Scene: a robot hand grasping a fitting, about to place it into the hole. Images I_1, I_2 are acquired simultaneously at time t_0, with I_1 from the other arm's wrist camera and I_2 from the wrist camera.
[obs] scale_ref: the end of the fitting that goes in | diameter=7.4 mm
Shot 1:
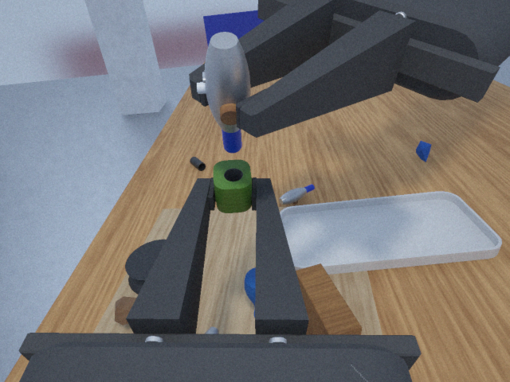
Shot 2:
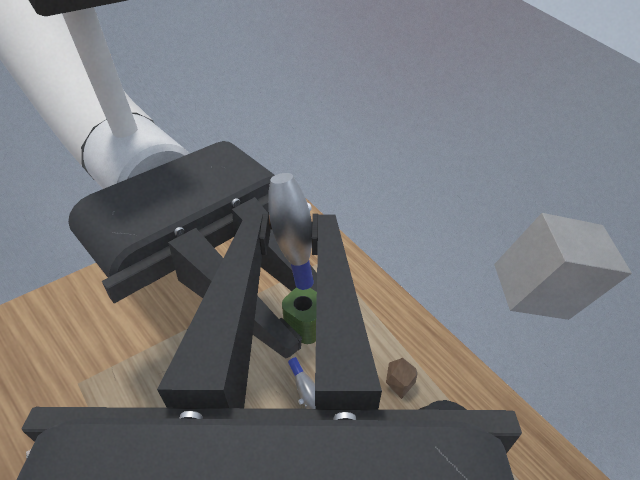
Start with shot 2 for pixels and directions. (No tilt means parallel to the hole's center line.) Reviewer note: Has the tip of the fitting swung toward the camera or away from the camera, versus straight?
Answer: The tip has swung 8° toward the camera.
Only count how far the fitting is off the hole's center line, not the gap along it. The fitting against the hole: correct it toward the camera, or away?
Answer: away
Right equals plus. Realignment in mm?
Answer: -1.2 mm
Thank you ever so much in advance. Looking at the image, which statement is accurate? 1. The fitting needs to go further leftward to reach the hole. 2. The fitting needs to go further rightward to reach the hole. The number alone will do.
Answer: 1
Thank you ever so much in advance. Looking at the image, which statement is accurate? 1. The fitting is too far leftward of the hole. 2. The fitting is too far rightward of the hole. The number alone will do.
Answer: 2
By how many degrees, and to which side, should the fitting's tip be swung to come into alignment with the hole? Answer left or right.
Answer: 8 degrees, left
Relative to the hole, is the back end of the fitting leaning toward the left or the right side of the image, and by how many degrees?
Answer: Toward the left side, 8 degrees
